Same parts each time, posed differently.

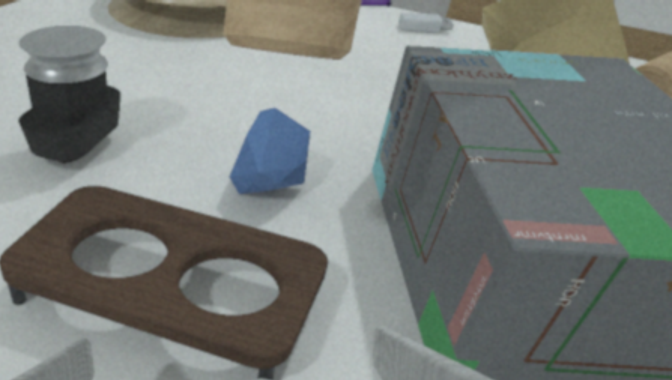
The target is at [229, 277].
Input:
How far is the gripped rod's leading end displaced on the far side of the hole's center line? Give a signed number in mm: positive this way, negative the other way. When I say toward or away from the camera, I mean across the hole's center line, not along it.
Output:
-2

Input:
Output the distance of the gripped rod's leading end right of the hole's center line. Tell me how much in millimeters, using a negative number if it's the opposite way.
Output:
9

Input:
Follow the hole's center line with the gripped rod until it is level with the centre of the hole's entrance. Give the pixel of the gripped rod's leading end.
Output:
[255, 283]

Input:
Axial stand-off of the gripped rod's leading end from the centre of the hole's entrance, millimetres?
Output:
71 mm

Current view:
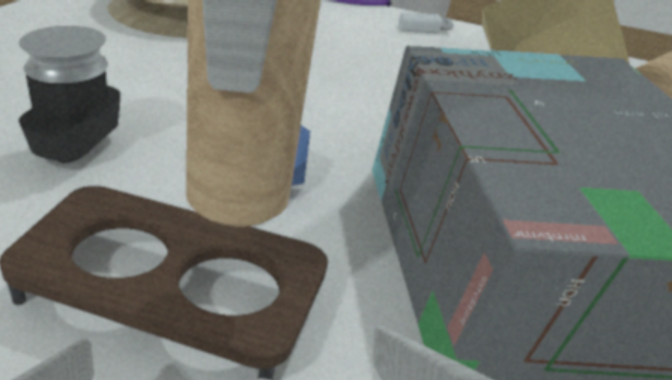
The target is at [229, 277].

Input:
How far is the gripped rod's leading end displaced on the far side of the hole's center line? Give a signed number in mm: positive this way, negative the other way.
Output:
0

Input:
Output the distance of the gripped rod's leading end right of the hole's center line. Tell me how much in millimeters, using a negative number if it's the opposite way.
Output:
0

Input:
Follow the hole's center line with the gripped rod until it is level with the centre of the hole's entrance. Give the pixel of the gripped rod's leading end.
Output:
[229, 277]

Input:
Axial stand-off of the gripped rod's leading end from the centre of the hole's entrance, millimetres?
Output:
29 mm

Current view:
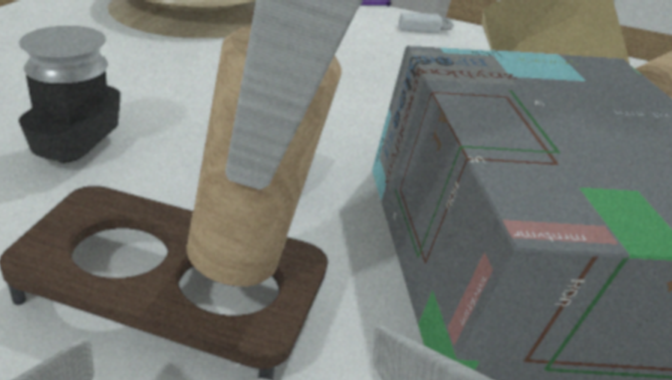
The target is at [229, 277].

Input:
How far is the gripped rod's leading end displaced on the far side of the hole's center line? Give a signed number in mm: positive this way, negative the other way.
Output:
4

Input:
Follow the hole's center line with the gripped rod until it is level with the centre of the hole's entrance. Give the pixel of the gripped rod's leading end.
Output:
[230, 270]

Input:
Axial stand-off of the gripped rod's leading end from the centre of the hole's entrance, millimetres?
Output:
5 mm

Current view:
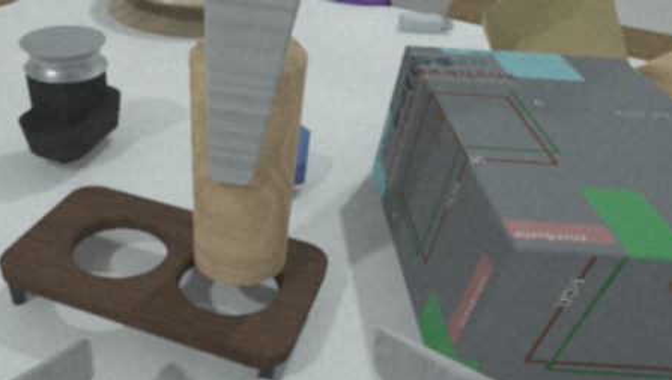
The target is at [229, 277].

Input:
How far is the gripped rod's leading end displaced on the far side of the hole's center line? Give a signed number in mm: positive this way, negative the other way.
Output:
6

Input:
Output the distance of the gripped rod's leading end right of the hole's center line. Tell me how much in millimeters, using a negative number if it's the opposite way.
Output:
3

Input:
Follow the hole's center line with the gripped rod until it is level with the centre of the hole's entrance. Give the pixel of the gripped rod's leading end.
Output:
[238, 267]

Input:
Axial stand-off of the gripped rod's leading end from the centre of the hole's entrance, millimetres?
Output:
3 mm

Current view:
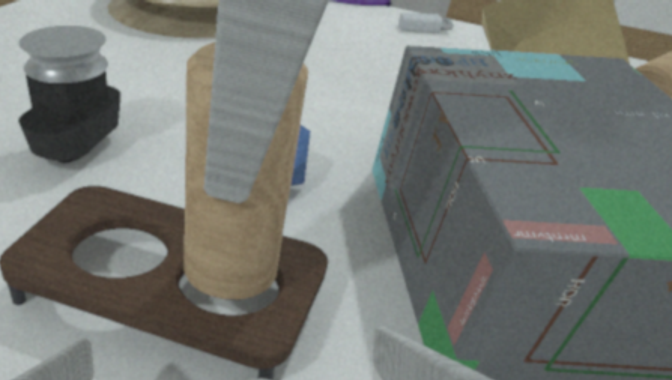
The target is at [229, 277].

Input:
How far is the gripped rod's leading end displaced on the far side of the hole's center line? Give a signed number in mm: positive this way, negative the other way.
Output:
0

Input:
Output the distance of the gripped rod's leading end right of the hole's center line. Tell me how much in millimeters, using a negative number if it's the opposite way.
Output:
0

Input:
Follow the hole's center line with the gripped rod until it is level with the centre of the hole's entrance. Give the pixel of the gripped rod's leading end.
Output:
[229, 277]

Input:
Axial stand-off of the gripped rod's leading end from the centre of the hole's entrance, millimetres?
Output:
2 mm

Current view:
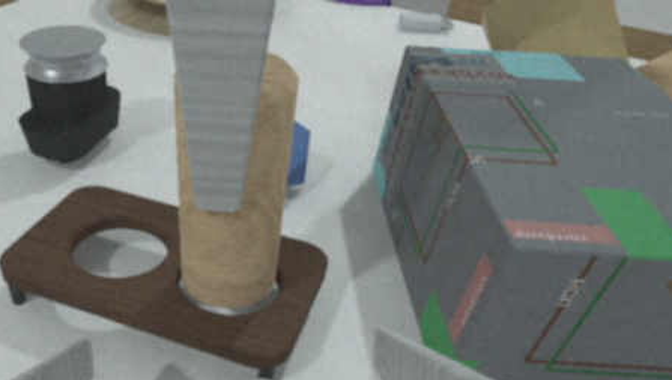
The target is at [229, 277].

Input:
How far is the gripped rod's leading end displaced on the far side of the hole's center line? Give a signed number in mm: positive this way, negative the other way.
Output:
-3

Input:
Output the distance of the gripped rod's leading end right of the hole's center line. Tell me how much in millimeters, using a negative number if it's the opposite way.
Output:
0

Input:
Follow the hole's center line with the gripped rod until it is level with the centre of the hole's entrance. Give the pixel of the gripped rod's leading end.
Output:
[227, 283]

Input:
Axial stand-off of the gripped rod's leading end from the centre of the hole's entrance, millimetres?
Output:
1 mm

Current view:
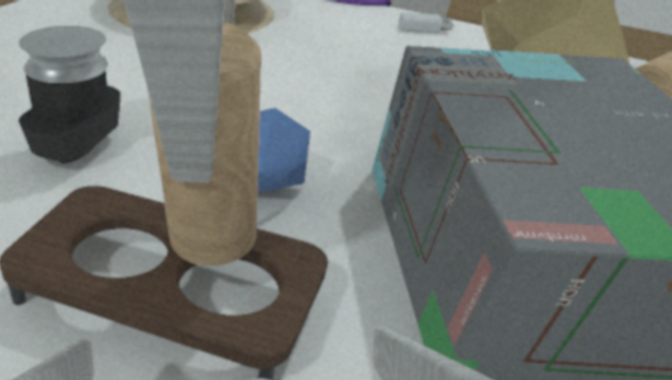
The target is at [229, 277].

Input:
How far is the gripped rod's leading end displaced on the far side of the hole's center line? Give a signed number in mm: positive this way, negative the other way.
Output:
18

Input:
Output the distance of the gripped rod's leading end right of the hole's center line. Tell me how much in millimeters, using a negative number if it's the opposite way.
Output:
-7

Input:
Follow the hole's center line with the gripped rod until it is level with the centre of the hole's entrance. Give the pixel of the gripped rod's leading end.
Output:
[212, 243]

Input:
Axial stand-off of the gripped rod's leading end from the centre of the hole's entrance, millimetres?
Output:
3 mm

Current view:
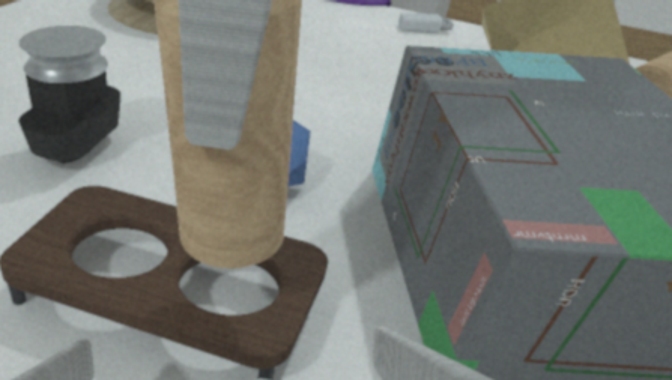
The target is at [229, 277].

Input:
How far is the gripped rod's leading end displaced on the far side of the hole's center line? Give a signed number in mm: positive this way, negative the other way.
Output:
-9

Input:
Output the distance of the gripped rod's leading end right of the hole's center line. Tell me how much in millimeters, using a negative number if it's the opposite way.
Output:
0

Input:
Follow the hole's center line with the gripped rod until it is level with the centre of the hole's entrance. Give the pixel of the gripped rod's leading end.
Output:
[227, 294]

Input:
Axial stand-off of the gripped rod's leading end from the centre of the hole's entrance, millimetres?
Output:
22 mm
